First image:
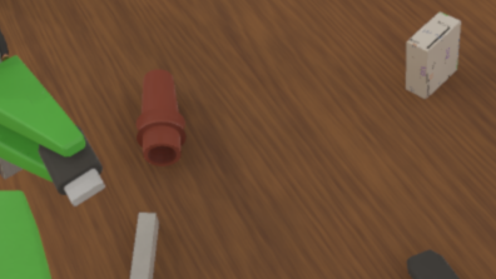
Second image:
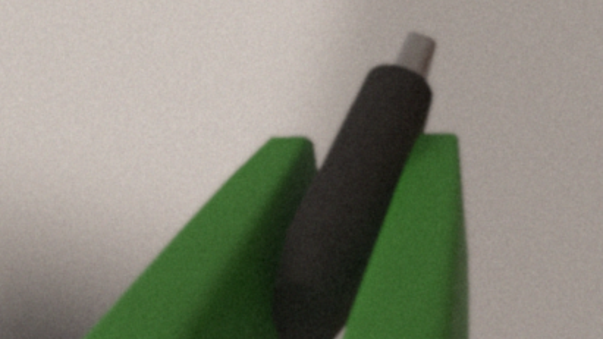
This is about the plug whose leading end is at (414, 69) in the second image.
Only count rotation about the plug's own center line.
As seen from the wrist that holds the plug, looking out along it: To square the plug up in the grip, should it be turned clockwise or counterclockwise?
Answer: Counterclockwise
